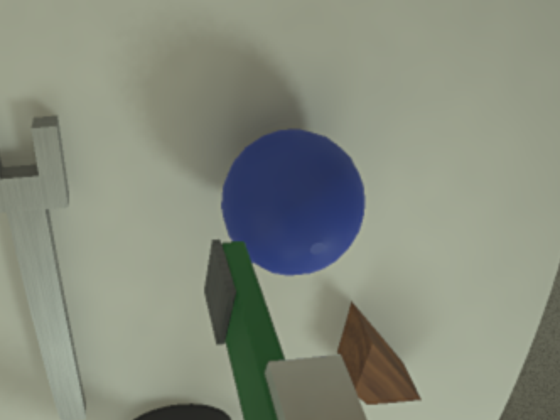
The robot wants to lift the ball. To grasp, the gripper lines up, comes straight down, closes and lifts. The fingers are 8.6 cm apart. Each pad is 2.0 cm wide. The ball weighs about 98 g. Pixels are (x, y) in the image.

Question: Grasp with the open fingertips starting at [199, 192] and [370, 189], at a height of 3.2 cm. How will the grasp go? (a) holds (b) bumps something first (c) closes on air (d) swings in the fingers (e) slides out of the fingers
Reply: a
